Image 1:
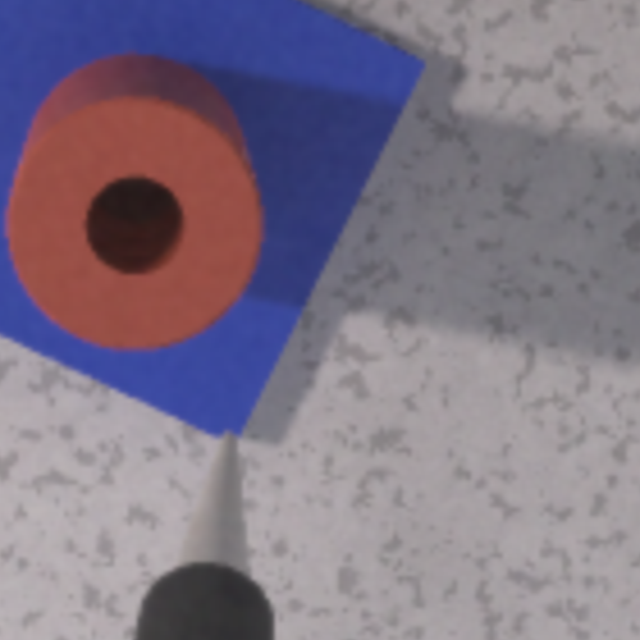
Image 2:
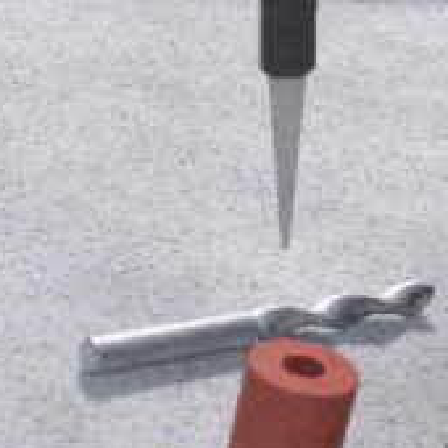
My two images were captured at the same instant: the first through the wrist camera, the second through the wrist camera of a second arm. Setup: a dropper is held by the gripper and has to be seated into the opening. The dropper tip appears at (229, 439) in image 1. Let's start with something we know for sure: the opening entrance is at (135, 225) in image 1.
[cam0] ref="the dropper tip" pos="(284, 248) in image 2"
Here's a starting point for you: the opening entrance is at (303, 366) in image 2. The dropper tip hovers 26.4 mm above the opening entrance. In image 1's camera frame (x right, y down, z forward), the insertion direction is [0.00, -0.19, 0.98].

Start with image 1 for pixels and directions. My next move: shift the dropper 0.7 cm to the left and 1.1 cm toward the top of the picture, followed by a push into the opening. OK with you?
Not yet. Swing the dropper's back end 4.3° to the right and 9.8° toward the top of the picture, pivoting on its tip. Then make that move, and slide it straight in.
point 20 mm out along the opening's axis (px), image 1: (135, 266)
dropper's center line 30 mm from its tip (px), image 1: (206, 623)
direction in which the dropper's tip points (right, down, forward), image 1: [0.08, -0.36, 0.93]
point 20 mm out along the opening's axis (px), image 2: (327, 266)
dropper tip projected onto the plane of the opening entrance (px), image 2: (254, 386)
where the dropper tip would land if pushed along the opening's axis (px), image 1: (219, 367)
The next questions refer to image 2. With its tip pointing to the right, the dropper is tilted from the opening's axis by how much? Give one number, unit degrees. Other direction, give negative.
10.7
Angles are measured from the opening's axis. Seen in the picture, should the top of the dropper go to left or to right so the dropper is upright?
right
